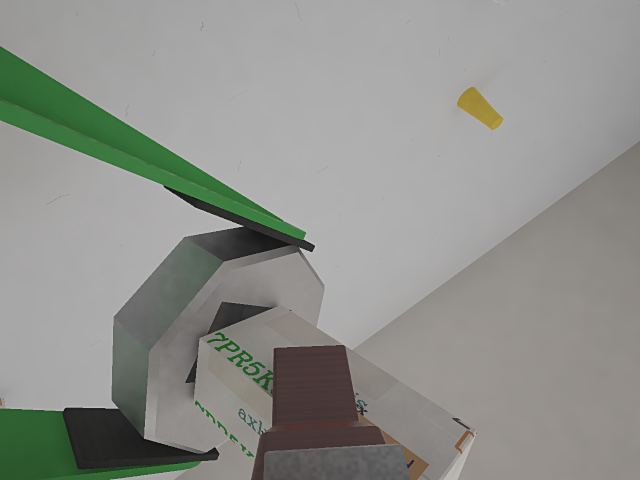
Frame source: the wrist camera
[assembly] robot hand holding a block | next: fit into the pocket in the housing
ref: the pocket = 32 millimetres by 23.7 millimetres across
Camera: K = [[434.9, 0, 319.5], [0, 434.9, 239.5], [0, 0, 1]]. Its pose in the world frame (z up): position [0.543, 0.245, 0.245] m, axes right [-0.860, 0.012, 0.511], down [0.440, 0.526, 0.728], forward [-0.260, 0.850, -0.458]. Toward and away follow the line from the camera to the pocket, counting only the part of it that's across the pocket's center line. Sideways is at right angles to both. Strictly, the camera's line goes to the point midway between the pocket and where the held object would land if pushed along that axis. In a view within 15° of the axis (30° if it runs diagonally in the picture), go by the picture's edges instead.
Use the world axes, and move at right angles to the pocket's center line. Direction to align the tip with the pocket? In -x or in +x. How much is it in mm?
2.2 mm -x

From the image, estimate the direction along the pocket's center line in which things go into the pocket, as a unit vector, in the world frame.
[0.34, 0.27, -0.90]

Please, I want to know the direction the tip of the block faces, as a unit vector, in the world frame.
[0.34, 0.27, -0.90]

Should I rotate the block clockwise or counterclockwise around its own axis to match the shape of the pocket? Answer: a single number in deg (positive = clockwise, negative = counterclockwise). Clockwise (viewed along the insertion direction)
23

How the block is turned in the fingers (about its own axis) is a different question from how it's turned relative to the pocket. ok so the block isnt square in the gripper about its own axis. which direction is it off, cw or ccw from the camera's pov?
cw

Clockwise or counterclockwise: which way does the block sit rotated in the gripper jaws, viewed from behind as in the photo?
Clockwise

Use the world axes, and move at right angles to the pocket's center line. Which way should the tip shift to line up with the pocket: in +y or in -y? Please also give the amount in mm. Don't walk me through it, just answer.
0.4 mm -y

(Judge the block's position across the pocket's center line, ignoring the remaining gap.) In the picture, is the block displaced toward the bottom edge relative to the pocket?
Yes

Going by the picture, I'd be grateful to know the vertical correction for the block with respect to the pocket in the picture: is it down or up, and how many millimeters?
Up, 2.5 mm
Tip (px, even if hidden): [238, 350]
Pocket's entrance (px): [243, 342]
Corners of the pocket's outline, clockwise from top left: [221, 301], [291, 310], [261, 376], [184, 383]
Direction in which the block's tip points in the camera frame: [-0.75, -0.37, 0.55]
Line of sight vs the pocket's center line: 55°

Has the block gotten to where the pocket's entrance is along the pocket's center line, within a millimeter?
Yes
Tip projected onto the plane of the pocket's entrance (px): [238, 350]
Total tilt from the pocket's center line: 0°
